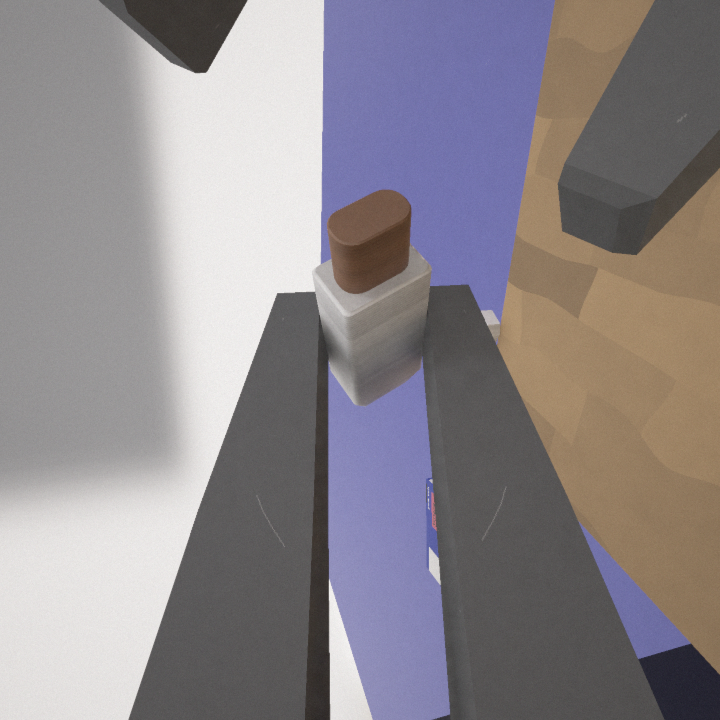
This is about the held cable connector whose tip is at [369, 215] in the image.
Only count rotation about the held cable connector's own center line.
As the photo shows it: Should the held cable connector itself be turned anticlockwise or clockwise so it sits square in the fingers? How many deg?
clockwise, 31.4°
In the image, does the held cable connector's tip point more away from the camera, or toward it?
toward
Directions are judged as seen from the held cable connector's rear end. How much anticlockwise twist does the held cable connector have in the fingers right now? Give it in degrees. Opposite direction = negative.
-31.4
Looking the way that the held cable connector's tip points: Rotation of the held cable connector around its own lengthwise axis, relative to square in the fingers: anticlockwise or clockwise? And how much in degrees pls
clockwise, 31.4°
